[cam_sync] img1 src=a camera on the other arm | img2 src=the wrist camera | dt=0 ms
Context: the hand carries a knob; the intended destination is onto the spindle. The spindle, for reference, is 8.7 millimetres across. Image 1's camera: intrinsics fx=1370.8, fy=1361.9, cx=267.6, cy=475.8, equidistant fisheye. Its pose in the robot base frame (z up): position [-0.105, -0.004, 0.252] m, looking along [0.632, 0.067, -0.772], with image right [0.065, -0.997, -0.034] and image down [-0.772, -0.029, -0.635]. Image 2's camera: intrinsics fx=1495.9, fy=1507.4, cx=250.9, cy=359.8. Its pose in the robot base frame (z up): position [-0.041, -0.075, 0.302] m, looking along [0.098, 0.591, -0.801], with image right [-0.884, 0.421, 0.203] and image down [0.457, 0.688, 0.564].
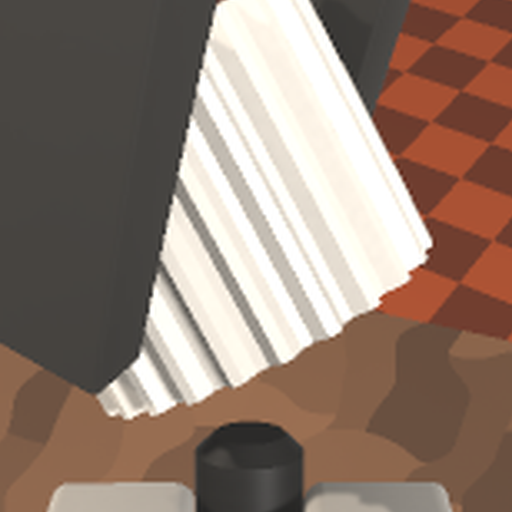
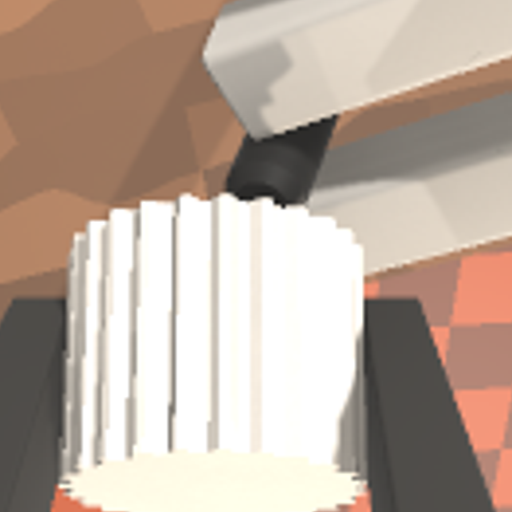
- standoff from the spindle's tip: 0.0087 m
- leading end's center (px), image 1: (265, 319)
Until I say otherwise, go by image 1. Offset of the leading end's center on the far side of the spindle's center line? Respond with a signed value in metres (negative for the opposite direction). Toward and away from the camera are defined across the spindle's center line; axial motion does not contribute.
+0.0019
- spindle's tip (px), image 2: (261, 203)
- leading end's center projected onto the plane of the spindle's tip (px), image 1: (265, 424)
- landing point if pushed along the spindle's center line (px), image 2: (240, 199)
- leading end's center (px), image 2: (216, 257)
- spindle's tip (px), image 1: (249, 432)
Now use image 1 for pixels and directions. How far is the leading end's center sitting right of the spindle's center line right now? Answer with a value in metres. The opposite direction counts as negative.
+0.0012
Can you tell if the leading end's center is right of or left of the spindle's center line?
right
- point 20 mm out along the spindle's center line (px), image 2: (205, 344)
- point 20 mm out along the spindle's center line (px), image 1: (249, 180)
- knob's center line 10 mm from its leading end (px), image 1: (204, 207)
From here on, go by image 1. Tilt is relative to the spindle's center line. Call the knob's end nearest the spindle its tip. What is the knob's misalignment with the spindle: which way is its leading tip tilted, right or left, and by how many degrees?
Right, 27.6 degrees
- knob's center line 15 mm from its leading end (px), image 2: (214, 403)
